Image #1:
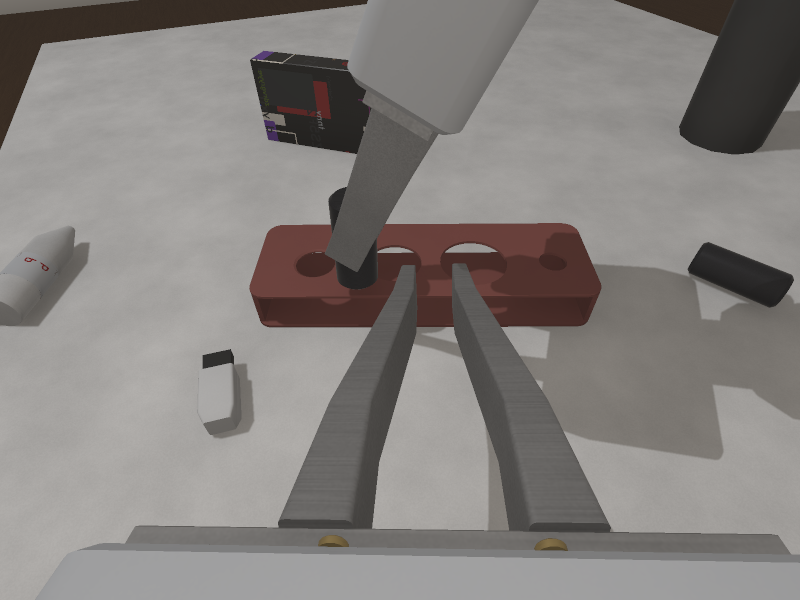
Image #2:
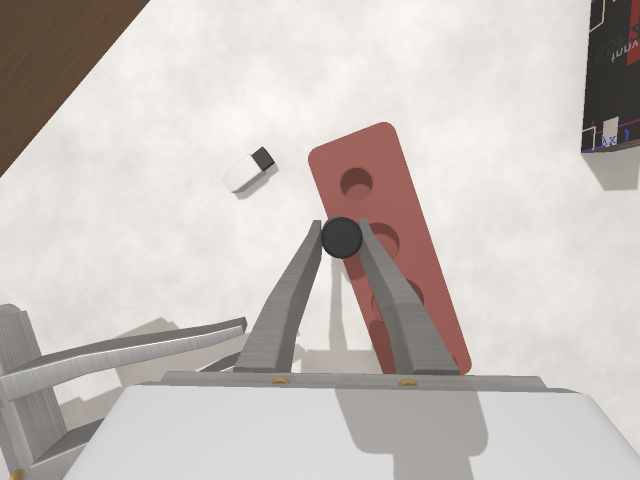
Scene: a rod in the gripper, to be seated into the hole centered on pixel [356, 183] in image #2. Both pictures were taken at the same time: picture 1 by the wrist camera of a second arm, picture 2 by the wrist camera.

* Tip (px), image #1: (357, 278)
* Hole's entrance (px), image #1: (315, 262)
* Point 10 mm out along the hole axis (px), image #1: (313, 250)
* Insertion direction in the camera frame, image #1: [0.01, 0.70, 0.72]
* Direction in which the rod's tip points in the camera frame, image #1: [0.00, 0.73, 0.68]
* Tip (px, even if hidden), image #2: (337, 231)
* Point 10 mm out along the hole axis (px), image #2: (357, 182)
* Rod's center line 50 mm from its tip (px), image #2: (341, 238)
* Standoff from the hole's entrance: 10.1 mm
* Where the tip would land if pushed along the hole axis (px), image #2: (337, 230)
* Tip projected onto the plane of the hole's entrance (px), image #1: (359, 291)
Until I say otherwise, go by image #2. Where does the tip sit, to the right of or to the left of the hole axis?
Left
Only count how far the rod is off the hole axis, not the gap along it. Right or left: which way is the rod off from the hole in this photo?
It's off to the left.
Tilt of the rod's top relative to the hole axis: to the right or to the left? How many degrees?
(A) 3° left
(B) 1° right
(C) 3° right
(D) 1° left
C
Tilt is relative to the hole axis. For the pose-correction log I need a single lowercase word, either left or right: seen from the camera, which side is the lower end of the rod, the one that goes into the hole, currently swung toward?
left
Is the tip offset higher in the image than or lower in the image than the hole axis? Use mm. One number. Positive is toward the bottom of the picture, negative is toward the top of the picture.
35.5
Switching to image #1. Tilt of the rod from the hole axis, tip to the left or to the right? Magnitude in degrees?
Left, 1°
